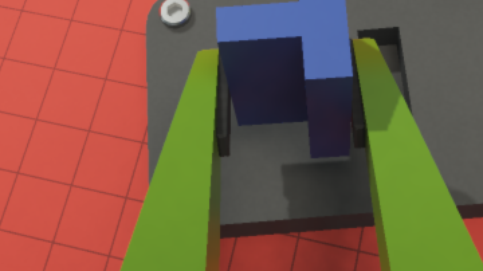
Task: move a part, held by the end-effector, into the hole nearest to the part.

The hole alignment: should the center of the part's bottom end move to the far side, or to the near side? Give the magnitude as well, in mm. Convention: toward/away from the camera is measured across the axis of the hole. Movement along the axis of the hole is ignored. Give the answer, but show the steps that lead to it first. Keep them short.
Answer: Tip at (290, 107), hole at (352, 79)
Gap along the axis ≈ 10.9 mm
Pushed straight in, it lands at (293, 130)
Its miss has a component of 49.7 px to the near side
Scale that way ≈ 5.67 px/mm
Offset = 49.7 / 5.67 = 8.8 mm
Answer: far side, 8.8 mm
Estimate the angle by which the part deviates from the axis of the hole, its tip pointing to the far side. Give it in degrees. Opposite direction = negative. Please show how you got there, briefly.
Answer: If it were straight, the part would be seen about 20° from end-on
It's seen about 20° from end-on
Its top leans 20 - 20 = 0°
Answer: 0
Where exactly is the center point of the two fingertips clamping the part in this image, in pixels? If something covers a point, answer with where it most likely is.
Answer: (286, 52)
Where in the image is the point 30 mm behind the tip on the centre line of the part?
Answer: (282, 27)
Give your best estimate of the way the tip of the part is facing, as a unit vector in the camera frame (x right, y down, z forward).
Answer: [0.09, 0.47, 0.88]
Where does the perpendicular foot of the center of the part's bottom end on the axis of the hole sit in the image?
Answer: (353, 54)
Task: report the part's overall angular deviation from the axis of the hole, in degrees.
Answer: 0°
